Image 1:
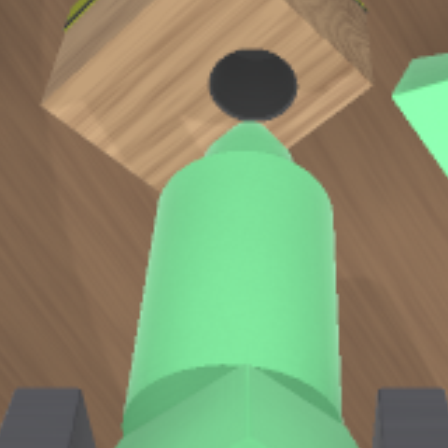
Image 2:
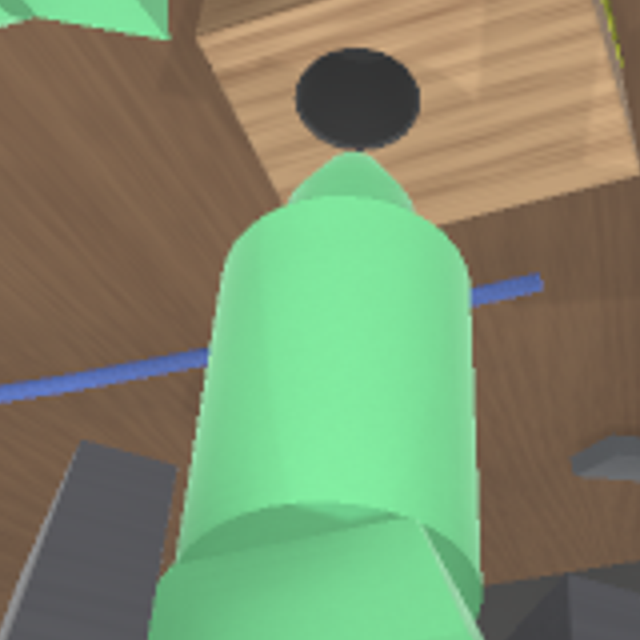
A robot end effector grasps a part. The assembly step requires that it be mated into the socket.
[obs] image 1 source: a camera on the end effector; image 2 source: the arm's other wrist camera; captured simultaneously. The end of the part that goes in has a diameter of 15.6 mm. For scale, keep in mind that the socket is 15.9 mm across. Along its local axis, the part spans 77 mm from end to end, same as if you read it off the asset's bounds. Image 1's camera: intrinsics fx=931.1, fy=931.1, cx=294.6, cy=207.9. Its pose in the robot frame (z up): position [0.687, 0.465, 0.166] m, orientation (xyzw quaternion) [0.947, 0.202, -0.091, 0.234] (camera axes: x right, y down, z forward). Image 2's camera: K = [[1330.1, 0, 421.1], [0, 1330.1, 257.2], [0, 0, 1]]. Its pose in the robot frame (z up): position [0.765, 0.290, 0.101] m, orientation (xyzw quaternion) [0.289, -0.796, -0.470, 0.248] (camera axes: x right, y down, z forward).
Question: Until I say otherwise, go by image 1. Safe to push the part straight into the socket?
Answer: Yes. It's lined up and straight, so slide it straight in.
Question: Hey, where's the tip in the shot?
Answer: (250, 137)
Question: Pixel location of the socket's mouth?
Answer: (253, 86)
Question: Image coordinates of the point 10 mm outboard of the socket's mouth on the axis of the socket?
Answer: (251, 117)
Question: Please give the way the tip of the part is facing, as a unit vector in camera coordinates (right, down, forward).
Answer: [0.00, -0.67, 0.74]
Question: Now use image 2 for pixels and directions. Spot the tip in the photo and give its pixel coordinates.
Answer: (353, 174)
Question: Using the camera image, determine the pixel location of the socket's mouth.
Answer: (357, 101)
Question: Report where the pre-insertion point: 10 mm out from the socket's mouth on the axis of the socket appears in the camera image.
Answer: (355, 146)
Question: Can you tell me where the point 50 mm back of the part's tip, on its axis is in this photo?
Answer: (334, 493)
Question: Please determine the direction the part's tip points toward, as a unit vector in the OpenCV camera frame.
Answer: [0.00, -0.67, 0.74]
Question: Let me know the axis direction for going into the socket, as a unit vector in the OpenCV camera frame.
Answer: [0.00, -0.67, 0.74]
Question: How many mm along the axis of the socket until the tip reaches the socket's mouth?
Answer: 16 mm
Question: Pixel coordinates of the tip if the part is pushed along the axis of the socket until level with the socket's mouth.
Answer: (357, 101)
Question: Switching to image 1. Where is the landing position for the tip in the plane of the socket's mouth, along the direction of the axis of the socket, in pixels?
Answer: (253, 86)
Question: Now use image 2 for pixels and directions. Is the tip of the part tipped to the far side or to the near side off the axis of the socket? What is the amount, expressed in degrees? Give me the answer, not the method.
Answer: 0.0 degrees
